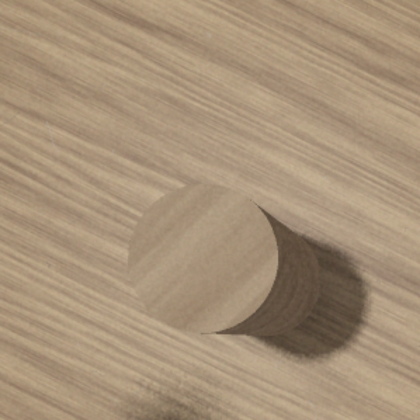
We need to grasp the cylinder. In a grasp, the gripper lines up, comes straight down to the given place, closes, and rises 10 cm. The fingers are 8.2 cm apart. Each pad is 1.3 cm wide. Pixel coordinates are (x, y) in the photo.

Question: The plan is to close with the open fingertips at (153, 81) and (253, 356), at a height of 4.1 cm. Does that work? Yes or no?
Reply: Yes
